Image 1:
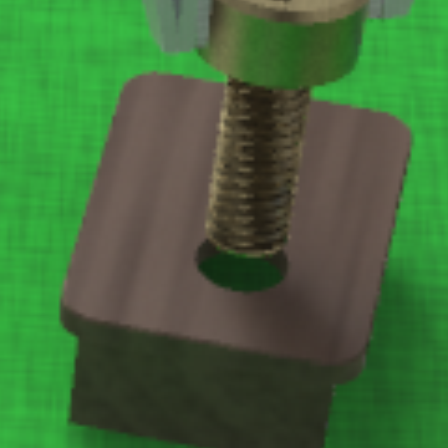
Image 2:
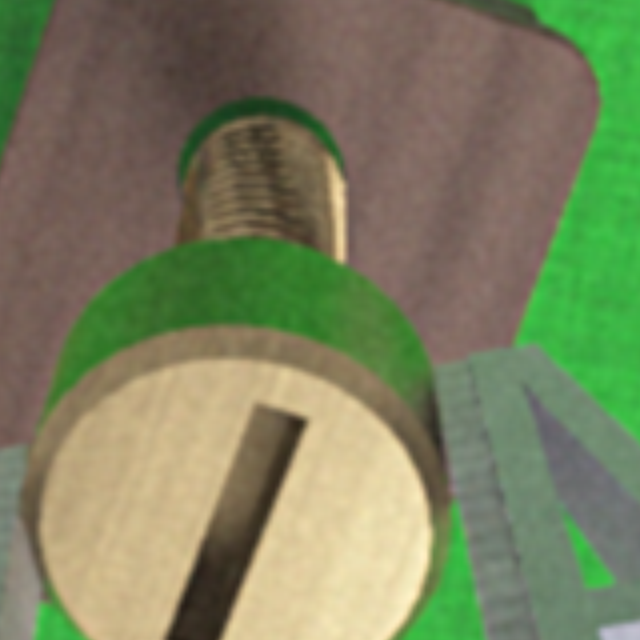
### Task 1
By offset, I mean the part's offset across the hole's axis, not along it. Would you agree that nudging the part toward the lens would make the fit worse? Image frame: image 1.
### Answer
Yes
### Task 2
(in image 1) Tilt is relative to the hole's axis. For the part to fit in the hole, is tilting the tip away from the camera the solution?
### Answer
Yes
